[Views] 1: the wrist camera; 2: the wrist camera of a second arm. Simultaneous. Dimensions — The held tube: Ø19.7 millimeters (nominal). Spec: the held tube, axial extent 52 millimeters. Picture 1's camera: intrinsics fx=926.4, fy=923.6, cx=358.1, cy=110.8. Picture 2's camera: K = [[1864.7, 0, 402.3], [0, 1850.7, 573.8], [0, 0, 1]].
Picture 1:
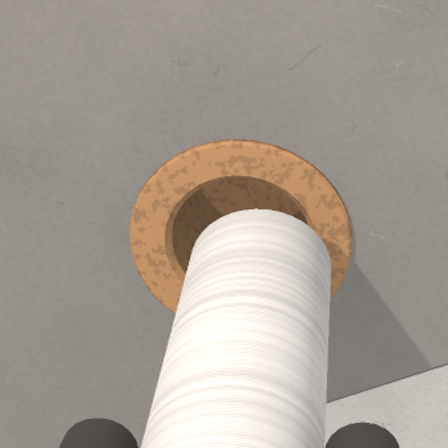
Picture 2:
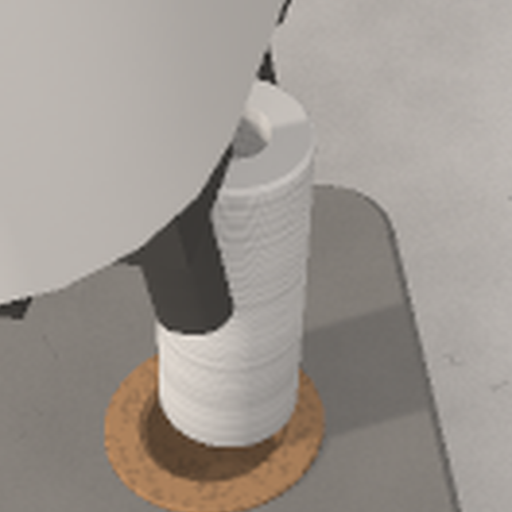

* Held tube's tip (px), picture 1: (261, 267)
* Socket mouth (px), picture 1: (240, 244)
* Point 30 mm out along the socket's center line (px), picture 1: (210, 377)
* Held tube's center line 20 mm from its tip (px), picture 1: (246, 369)
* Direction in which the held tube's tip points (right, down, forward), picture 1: [0.00, -0.47, 0.88]
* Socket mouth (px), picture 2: (213, 421)
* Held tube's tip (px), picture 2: (228, 391)
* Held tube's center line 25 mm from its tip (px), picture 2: (230, 278)
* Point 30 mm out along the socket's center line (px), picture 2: (191, 283)
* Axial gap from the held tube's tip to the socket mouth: 3.5 mm
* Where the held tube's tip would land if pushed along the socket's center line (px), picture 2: (230, 406)
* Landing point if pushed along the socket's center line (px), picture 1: (263, 254)
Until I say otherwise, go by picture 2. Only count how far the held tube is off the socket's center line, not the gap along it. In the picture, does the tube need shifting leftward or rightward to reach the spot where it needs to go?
It needs shifting leftward.
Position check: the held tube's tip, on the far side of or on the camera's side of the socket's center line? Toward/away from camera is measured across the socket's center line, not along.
Far side
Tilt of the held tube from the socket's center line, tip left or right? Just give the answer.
Left
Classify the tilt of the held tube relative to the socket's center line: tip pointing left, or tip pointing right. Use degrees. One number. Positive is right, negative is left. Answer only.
-6
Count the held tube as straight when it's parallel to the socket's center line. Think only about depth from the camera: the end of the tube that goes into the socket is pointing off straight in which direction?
Away from the camera
